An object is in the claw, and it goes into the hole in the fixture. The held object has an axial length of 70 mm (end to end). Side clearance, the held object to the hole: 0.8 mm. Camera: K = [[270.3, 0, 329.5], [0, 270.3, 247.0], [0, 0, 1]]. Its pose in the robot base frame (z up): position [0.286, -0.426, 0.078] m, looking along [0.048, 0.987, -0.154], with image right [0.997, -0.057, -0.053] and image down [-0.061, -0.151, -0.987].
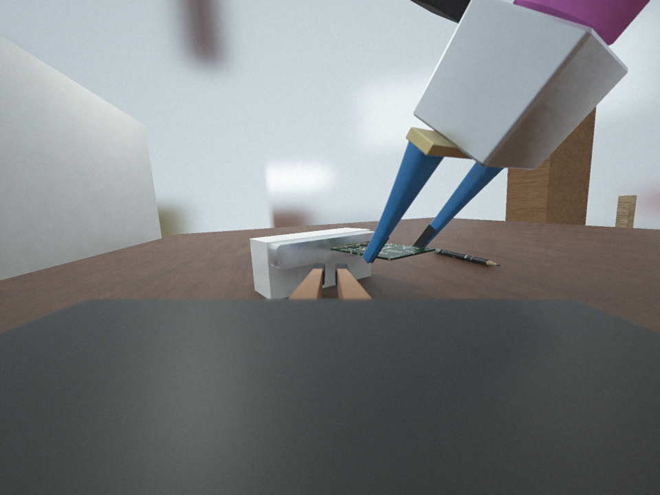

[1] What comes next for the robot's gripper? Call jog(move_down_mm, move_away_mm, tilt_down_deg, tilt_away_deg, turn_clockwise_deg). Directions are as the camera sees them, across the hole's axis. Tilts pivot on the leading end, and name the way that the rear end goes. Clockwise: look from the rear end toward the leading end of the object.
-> jog(0.2, 0.0, 0, 0, 0)
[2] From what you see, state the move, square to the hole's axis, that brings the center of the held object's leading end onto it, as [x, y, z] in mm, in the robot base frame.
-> [-0.1, 0.0, -0.2]
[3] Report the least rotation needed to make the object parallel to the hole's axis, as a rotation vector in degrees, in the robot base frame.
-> [0, 0, 0]
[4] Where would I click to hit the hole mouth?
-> [351, 245]
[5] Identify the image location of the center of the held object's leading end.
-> [352, 245]
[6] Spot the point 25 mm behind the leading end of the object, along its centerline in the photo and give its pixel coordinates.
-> [371, 248]
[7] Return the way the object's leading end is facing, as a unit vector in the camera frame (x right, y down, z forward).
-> [-0.56, -0.10, 0.82]
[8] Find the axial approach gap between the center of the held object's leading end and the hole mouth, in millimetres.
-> 1.9
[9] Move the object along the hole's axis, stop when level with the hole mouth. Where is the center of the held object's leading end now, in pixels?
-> [351, 245]
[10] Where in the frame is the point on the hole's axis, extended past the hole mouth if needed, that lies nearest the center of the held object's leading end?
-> [352, 245]
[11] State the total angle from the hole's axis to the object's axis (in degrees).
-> 0
